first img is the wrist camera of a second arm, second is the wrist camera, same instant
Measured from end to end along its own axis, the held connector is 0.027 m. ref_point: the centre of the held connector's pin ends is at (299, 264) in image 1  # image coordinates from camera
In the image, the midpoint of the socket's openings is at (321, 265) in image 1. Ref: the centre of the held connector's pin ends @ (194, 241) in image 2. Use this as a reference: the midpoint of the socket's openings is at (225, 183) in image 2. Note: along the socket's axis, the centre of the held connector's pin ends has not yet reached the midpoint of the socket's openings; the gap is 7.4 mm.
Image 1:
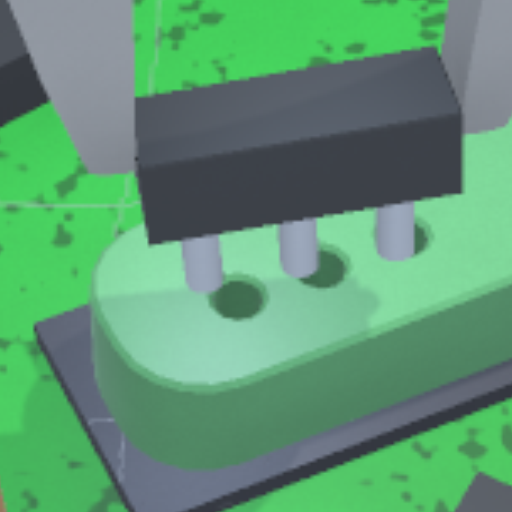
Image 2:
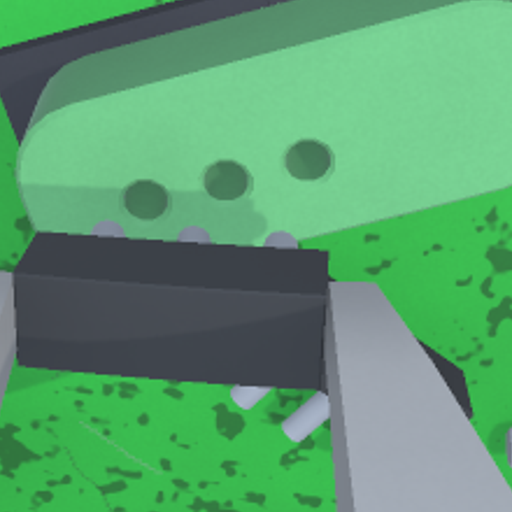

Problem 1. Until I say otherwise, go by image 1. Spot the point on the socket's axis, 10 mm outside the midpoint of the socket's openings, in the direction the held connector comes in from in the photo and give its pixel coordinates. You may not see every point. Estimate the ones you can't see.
(325, 216)

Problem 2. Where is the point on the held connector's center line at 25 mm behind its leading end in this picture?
(289, 115)

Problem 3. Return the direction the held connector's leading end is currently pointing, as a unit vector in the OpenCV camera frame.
[0.19, 0.71, 0.68]

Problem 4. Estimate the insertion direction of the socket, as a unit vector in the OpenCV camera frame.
[0.11, 0.64, 0.76]

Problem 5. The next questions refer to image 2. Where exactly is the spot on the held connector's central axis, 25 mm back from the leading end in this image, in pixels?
(168, 328)

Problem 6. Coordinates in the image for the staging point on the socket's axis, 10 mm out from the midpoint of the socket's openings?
(224, 219)

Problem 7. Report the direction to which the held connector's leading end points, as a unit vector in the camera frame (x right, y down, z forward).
[0.13, -0.25, 0.96]

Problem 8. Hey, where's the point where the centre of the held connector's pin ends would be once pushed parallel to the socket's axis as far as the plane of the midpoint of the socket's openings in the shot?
(196, 214)

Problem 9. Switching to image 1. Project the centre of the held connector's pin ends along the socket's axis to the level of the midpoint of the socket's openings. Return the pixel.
(297, 300)

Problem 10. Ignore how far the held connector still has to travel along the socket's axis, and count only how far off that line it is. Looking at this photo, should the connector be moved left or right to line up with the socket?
It should be moved right.

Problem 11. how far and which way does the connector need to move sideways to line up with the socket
2.7 mm right

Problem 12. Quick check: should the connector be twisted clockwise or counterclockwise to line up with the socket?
counterclockwise

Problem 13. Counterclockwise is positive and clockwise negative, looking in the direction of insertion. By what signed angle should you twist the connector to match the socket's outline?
+17°

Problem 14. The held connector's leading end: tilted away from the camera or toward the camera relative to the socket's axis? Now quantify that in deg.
Toward, 5 degrees

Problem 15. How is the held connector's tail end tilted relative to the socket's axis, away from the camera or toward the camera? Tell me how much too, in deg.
Away, 5 degrees

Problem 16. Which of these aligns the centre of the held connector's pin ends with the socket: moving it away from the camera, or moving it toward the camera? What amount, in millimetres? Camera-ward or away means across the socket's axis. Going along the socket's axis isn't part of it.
Away, 6.1 mm

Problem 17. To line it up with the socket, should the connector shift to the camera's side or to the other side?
the other side

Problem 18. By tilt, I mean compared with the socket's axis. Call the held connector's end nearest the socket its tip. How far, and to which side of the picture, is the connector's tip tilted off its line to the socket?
6° to the right

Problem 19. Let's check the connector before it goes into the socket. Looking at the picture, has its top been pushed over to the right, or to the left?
Left
